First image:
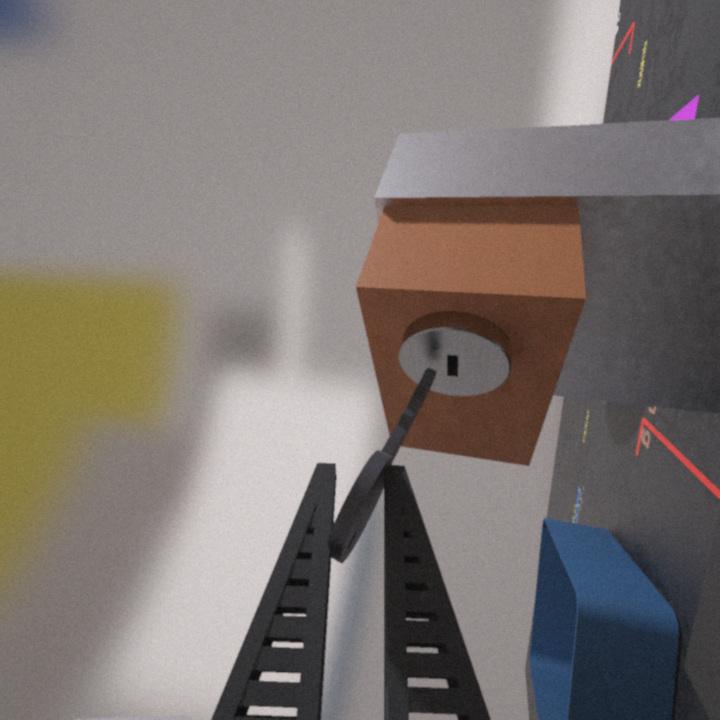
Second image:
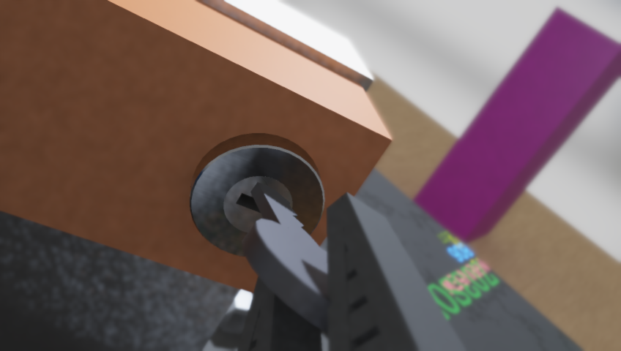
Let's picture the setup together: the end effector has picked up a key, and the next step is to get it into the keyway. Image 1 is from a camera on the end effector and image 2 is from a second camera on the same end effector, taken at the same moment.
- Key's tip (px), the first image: (432, 371)
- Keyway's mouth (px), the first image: (452, 365)
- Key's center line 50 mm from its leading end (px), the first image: (337, 549)
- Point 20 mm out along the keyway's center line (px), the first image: (442, 432)
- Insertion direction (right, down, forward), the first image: [0.24, -0.78, 0.57]
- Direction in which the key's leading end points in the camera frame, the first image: [0.48, -0.73, 0.49]
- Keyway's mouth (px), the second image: (258, 205)
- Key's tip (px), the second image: (268, 193)
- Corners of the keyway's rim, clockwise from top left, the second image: (241, 192), (280, 208), (274, 218), (235, 203)
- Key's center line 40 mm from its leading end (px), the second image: (321, 283)
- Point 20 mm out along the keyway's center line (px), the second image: (263, 264)
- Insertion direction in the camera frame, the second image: [-0.13, -0.51, 0.85]
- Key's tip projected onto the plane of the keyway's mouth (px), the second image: (268, 187)
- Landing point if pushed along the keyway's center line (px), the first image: (433, 364)
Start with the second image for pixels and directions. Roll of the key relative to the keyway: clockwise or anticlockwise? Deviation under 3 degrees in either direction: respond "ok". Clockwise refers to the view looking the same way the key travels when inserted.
Clockwise
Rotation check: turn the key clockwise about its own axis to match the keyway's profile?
No
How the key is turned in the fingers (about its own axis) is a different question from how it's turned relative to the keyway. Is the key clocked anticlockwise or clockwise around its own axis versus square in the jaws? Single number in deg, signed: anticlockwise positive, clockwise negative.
+1
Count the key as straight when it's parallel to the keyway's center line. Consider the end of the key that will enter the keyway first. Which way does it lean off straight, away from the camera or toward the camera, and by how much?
Away from the camera, 12°
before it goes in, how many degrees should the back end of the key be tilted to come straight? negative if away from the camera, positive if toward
-12°
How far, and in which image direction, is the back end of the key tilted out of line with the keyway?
8° to the right
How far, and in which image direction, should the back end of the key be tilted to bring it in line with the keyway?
8° to the left
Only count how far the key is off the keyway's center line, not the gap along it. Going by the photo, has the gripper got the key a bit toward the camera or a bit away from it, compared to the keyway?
A bit toward the camera, 4.4 mm.
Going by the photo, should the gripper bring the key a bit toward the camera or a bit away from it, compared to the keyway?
A bit away from the camera, 4.4 mm.
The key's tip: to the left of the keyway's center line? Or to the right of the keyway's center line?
Right
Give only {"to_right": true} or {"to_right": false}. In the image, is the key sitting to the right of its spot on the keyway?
{"to_right": true}
